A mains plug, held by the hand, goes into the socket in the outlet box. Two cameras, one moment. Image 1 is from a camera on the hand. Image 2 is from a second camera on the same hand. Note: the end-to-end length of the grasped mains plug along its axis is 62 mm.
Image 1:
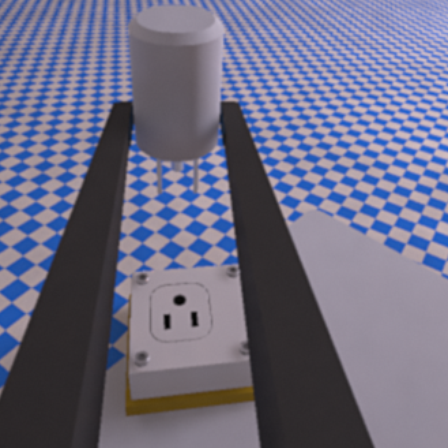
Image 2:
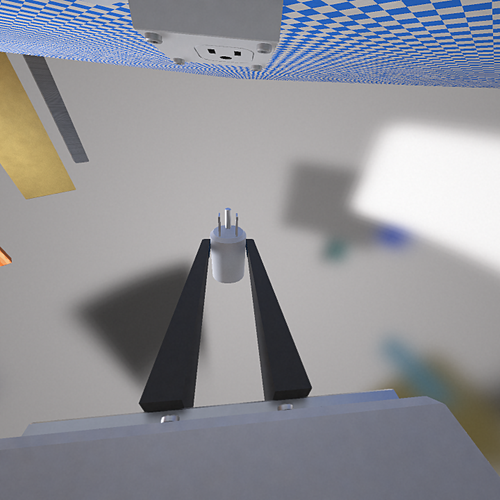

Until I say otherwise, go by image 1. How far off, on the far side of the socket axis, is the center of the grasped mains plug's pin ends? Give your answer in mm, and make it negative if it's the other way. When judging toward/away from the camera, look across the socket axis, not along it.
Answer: -4

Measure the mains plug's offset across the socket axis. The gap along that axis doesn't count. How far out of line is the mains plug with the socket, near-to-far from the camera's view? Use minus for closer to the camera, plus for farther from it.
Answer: -4 mm

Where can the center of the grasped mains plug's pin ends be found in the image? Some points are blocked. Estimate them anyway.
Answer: (177, 179)

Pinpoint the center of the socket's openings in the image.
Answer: (180, 310)

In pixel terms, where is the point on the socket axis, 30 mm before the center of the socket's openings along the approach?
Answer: (180, 269)

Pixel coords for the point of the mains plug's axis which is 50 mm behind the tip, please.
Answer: (176, 56)

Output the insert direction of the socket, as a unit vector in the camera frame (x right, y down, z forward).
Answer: [-0.05, 0.83, 0.56]

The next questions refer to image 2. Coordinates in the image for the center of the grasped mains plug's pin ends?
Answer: (228, 211)

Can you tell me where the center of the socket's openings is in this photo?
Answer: (225, 55)

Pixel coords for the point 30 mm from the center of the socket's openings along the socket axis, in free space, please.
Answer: (226, 124)

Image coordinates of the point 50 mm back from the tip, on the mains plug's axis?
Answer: (228, 264)

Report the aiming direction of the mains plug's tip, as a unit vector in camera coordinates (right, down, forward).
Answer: [0.05, -0.83, -0.56]

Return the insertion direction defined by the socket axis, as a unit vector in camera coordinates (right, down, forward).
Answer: [0.05, -0.83, -0.56]

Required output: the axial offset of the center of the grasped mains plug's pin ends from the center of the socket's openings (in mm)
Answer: 85 mm

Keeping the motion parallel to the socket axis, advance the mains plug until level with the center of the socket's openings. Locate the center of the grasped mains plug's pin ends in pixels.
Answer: (226, 53)

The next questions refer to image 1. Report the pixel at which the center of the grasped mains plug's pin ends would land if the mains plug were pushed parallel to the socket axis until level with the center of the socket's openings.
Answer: (178, 317)
